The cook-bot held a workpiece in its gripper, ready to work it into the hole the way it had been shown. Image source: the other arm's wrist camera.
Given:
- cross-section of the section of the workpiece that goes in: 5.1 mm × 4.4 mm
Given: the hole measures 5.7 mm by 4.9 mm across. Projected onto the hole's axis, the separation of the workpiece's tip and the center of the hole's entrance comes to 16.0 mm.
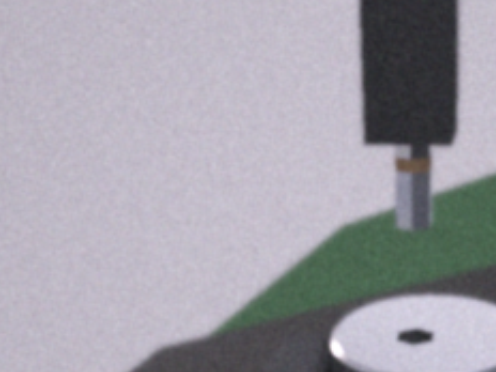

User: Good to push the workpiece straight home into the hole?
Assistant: Yes. It's lined up and straight, so guide it straight in.
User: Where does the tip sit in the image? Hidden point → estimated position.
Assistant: (414, 225)
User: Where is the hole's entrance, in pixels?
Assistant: (415, 336)
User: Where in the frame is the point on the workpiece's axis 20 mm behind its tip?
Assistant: (412, 68)
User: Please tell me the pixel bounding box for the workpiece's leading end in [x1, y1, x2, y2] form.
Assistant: [396, 220, 431, 230]
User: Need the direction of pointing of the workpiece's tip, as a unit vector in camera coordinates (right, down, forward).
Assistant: [0.01, 0.95, 0.32]
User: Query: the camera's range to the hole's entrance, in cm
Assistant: 10.3 cm
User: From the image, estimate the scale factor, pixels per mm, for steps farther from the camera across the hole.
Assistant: 3.1
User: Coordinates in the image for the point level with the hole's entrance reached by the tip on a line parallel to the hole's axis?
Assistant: (415, 336)
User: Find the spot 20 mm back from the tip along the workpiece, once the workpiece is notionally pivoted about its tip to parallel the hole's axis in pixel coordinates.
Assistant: (412, 68)
